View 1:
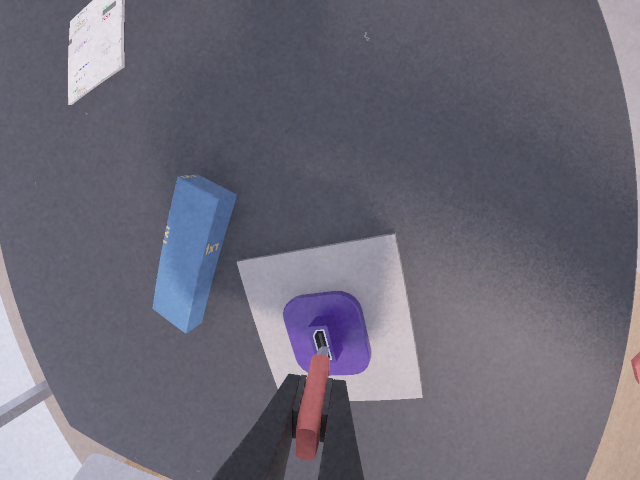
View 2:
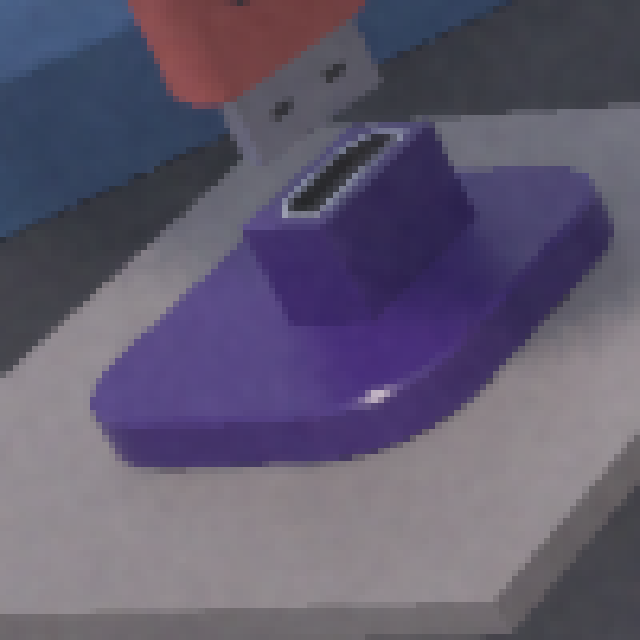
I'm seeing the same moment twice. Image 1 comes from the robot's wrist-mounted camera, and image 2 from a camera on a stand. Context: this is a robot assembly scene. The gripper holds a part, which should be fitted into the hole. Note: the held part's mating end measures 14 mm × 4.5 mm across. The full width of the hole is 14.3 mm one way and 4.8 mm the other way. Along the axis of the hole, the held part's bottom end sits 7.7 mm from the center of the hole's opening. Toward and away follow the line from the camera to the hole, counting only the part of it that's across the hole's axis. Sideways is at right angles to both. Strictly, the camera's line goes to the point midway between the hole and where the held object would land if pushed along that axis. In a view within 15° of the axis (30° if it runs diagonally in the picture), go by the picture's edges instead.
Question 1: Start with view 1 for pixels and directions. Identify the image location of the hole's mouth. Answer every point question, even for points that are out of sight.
(321, 345)

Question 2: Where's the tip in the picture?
(322, 359)

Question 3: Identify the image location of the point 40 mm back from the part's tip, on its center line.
(308, 431)

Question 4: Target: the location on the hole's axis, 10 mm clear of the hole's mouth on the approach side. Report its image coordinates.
(314, 356)

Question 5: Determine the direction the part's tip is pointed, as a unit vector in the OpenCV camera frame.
[0.10, -0.31, 0.95]

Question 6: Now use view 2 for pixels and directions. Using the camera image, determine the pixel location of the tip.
(307, 118)

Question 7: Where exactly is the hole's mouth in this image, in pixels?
(337, 174)

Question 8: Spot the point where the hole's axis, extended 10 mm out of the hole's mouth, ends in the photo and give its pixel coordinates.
(292, 85)

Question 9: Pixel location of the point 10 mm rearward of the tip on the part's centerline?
(269, 35)

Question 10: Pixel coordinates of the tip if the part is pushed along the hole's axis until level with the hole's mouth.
(342, 187)

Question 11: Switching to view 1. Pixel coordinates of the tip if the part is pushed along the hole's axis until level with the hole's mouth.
(328, 349)

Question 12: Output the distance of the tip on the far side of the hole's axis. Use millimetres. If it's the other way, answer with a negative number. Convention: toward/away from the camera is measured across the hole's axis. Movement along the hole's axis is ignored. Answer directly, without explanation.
0.4

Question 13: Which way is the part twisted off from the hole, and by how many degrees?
Clockwise, 19°

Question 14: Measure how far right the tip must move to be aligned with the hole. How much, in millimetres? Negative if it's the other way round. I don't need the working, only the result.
-3.4

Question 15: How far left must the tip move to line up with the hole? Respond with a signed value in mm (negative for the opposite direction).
3.4

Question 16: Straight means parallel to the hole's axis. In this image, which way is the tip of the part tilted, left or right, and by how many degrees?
Left, 13 degrees

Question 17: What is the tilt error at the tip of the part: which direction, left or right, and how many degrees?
Left, 13°

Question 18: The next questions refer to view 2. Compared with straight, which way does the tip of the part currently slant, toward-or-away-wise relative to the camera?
Away from the camera

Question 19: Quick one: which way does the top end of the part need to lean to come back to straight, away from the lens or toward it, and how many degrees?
Away from the lens, 13°
